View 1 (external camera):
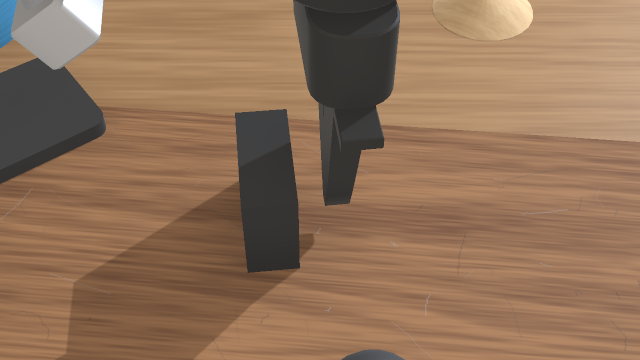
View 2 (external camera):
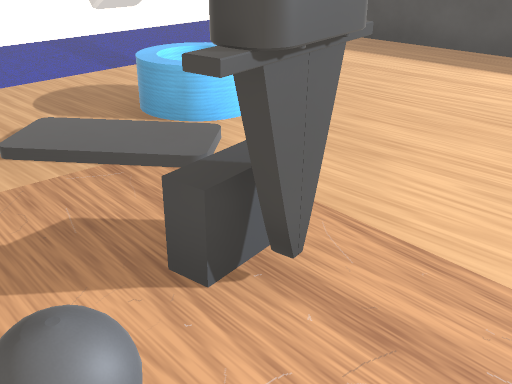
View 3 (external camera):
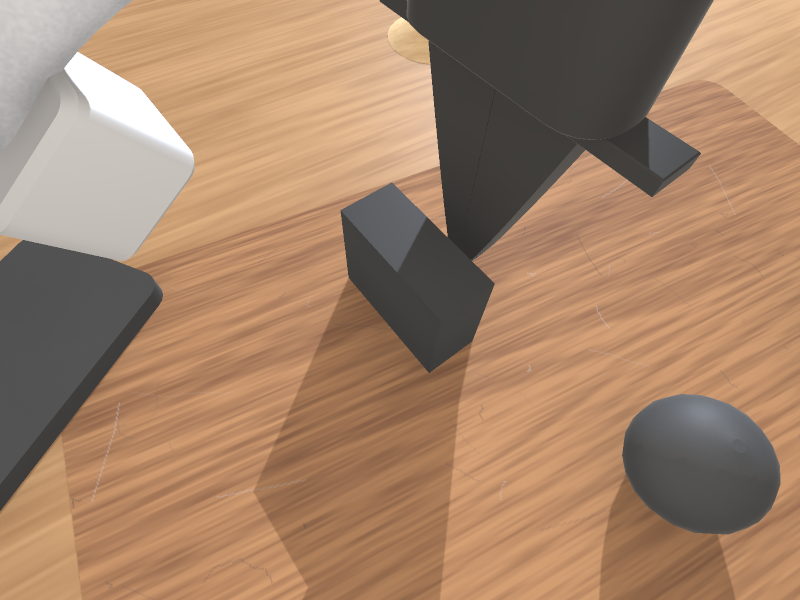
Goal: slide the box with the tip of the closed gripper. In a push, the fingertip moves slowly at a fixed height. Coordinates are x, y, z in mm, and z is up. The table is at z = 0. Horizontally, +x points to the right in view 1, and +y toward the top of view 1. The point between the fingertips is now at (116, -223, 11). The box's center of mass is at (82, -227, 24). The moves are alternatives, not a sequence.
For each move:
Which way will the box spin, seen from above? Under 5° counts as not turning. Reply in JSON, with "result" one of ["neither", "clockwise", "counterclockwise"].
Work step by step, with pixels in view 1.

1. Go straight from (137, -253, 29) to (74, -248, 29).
Center of mass: (267, 190)
Path: (382, 225) to (246, 218)
Looking along the push, its line passes 22 mm left of the center of mass.
Pushing on the left turns it clockwise.
Answer: {"result": "clockwise"}

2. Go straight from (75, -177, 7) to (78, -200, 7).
Center of mass: (267, 190)
Path: (258, 140) to (263, 172)
The line of the push goes through the center of mass.
That leaves almost no lever to turn it.
Answer: {"result": "neither"}

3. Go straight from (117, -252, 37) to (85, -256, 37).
Center of mass: (267, 190)
Path: (339, 214) to (269, 220)
Looking along the push, its line passes 29 mm left of the center of mass.
Pushing on the left turns it clockwise.
Answer: {"result": "clockwise"}
